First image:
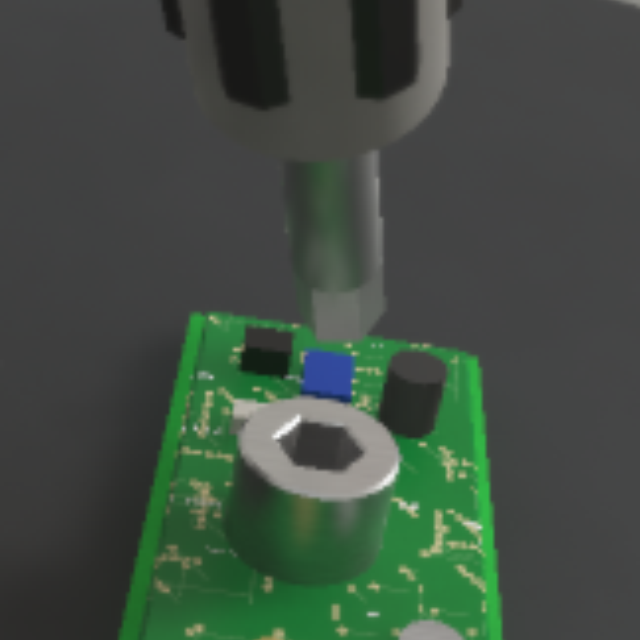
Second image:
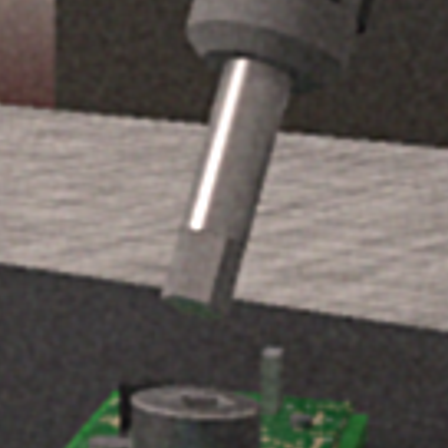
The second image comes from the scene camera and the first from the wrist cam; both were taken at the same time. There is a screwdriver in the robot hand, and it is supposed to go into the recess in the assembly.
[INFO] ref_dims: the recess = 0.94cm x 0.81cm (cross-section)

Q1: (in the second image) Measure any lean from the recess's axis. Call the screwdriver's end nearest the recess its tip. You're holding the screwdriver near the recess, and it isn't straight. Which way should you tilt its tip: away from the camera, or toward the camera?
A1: away
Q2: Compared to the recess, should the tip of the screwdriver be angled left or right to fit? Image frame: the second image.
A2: Right.
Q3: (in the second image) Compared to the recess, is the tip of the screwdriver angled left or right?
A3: Left.
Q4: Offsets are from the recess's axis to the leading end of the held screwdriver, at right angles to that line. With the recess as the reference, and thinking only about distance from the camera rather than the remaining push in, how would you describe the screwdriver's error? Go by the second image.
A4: Closer to the camera than the target
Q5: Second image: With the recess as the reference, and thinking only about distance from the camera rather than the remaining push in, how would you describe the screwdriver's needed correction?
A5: Further from the camera
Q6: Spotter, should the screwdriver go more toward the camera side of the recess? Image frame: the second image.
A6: No
